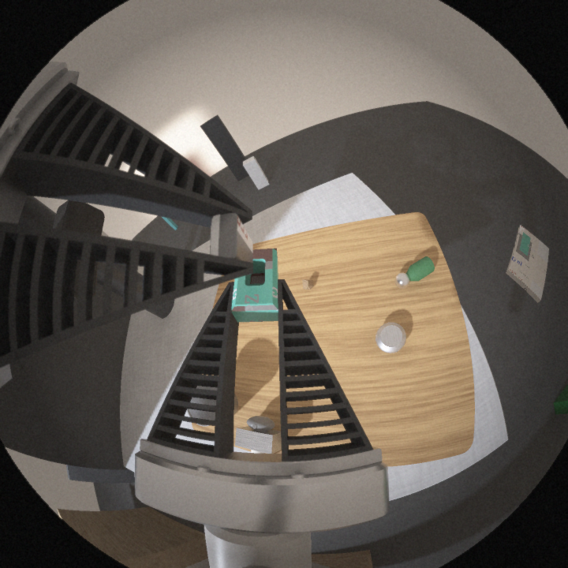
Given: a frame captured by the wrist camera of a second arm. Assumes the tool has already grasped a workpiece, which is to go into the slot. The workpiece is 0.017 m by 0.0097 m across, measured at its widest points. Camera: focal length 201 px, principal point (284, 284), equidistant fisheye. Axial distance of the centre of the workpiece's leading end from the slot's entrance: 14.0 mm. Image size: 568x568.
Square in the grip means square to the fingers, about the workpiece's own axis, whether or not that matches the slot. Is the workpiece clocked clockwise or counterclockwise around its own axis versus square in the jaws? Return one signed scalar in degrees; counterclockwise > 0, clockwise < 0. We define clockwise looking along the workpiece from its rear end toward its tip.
0.0

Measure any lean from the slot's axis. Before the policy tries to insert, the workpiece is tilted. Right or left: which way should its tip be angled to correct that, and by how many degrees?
Left, 8.1 degrees

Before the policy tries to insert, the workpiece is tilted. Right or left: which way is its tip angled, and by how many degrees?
Right, 8.1 degrees

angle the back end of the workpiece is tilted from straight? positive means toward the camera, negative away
+24.8°

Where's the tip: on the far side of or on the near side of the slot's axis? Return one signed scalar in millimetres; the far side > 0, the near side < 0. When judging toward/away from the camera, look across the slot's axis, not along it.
-0.9

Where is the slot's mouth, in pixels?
(255, 271)

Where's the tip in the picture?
(243, 257)

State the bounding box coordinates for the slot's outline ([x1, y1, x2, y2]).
[244, 258, 265, 286]

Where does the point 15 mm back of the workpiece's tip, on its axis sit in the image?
(234, 247)

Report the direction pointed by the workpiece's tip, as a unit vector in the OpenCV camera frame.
[0.04, 0.14, 0.99]

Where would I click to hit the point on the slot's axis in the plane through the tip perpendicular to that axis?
(251, 253)

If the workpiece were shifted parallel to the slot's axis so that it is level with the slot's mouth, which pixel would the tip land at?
(248, 275)

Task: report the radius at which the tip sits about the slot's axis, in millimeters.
4.3
